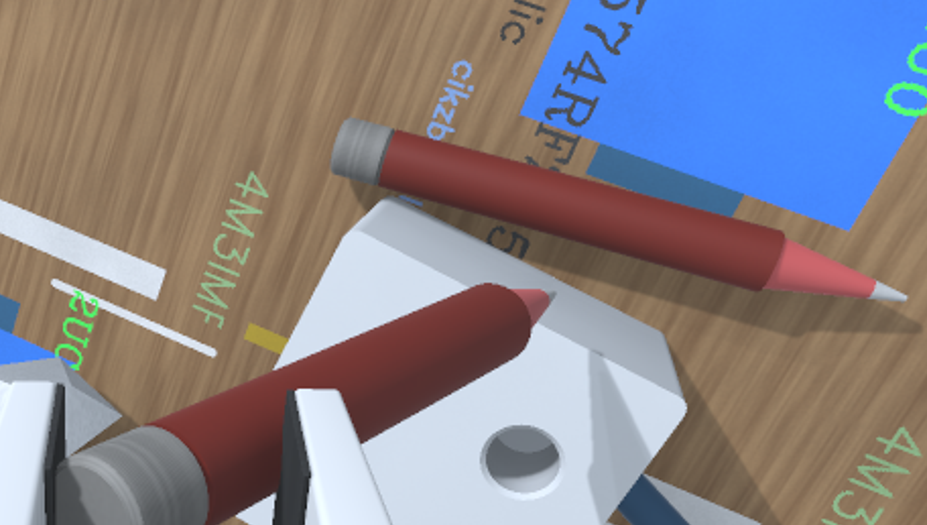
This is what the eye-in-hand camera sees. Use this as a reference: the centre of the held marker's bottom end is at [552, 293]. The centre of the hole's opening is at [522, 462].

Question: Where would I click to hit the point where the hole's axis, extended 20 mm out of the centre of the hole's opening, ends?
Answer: [518, 500]
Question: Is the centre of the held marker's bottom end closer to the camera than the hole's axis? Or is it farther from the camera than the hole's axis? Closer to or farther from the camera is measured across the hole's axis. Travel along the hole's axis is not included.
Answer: closer
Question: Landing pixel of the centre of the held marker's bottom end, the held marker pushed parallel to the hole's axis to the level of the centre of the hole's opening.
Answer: [553, 281]
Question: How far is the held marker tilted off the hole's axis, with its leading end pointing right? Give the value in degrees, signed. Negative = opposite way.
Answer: 21
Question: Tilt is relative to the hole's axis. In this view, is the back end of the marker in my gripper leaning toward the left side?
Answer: Yes
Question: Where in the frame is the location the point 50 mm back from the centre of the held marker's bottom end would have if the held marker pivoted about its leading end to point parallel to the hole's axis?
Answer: [548, 370]
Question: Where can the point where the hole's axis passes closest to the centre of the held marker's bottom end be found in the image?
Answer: [520, 482]
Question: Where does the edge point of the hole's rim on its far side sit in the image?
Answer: [519, 494]
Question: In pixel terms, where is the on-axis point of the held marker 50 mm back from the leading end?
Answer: [427, 354]
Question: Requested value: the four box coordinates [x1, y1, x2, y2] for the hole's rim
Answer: [485, 430, 559, 495]
